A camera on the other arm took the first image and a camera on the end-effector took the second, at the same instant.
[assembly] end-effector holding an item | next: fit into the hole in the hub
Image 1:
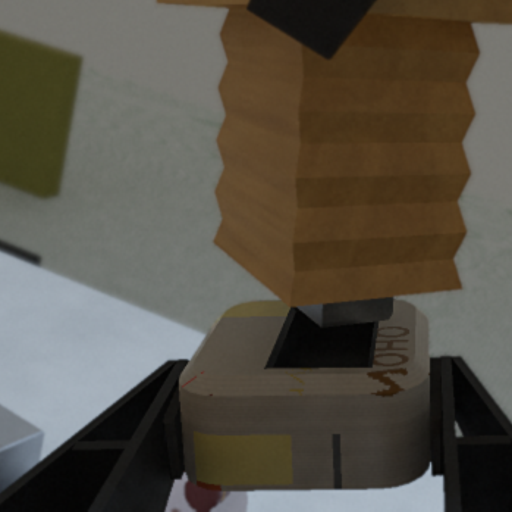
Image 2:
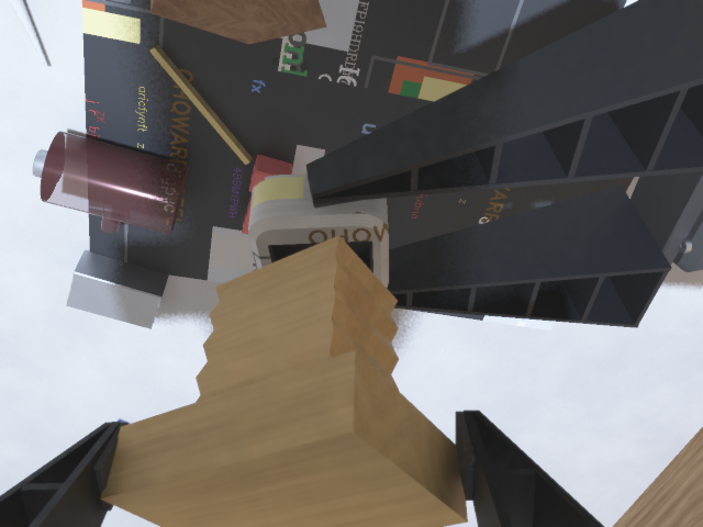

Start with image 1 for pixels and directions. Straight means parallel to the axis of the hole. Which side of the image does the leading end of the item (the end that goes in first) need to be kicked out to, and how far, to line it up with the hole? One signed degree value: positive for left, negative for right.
-4.9°
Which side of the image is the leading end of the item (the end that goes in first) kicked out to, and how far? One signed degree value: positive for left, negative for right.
4.9°
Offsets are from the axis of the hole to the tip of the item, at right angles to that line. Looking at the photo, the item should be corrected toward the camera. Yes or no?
Yes
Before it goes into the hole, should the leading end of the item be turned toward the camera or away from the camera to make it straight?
away
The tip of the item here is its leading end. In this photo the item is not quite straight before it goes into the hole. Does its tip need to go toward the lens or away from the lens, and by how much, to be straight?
Away from the lens, 1.7°
